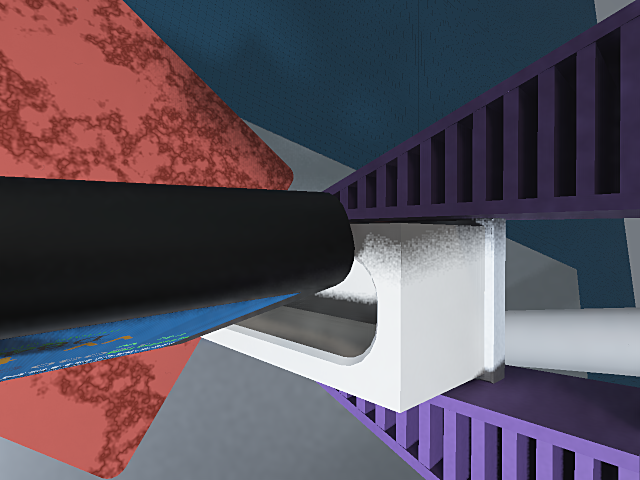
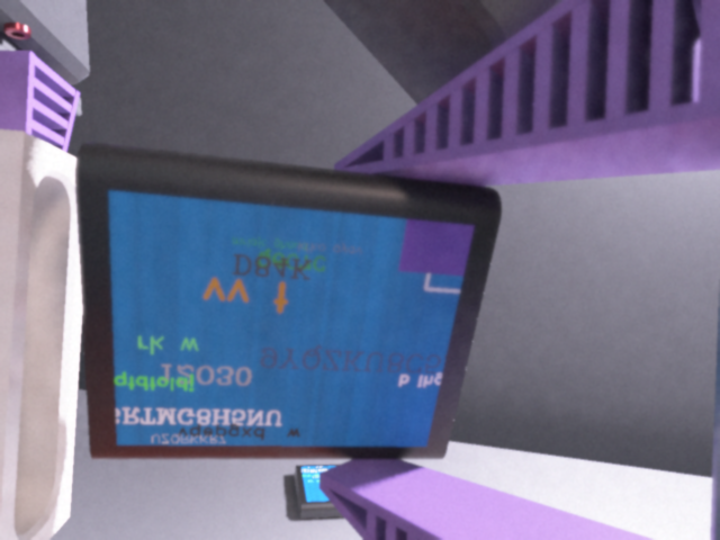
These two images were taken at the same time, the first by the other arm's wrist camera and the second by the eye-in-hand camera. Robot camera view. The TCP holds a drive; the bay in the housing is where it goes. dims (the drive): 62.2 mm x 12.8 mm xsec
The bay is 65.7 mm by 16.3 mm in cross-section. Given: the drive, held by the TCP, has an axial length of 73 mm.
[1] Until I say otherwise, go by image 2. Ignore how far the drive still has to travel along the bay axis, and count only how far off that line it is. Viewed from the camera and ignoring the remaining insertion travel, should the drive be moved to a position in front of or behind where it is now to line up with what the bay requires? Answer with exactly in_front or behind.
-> behind

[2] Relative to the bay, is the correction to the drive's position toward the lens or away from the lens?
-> Away from the lens

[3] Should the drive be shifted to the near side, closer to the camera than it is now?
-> No

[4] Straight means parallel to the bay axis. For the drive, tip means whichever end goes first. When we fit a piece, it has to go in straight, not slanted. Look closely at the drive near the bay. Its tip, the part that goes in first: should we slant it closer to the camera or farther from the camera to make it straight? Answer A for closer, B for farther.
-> B

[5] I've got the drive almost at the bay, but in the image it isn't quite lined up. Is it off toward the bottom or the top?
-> top

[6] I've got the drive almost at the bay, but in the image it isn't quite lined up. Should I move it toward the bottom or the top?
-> bottom
